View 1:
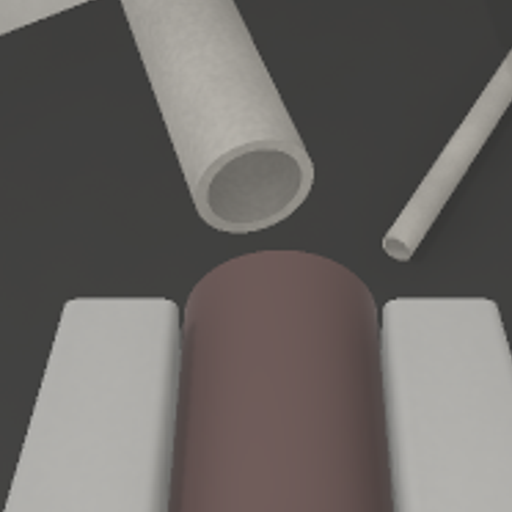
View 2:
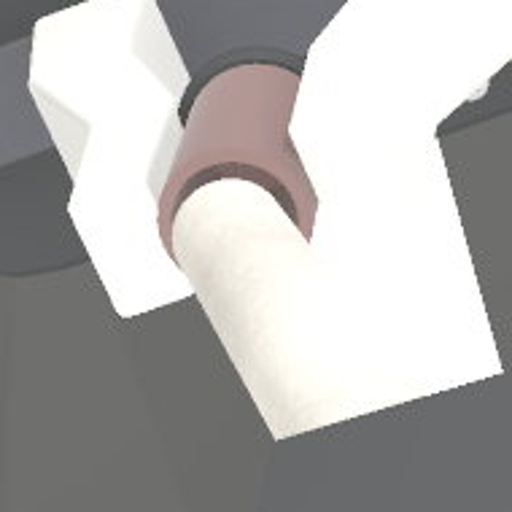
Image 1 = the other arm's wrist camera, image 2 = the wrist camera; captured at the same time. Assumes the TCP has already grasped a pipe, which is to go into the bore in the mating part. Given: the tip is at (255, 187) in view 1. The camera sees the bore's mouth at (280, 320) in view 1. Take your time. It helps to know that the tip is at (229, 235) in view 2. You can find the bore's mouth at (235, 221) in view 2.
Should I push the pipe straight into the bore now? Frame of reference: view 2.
Not yet. Tilt the pipe's tail end 12 degrees to the left and 13 degrees further from the camera, pivoting on its tip. Move the pipe 4.2 mm further from the camera. Then slide it straight in.
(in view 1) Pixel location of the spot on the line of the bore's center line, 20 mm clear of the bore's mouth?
(280, 168)
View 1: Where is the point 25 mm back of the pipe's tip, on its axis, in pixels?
(189, 33)
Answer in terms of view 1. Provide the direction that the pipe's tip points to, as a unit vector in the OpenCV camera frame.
[0.30, 0.58, -0.76]
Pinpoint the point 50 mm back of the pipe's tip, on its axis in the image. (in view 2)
(322, 377)
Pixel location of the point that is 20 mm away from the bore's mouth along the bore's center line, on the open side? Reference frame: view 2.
(213, 299)
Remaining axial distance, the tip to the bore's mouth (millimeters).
13.3 mm
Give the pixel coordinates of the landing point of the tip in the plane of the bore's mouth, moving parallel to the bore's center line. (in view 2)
(243, 185)
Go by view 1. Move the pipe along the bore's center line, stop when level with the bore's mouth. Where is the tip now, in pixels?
(252, 291)
